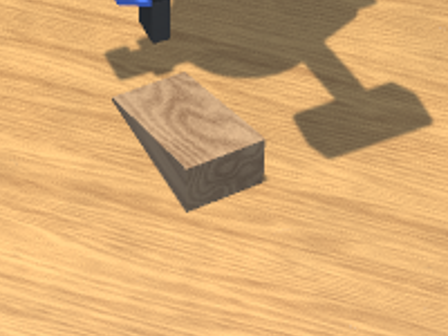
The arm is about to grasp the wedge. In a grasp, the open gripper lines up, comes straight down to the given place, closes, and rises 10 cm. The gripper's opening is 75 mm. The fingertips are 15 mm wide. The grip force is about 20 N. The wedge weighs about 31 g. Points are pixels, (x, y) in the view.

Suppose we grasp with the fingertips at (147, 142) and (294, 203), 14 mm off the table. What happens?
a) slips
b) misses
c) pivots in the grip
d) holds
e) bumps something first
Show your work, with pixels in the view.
Way in: a finger hits the wedge at (149, 133).
Answer: e
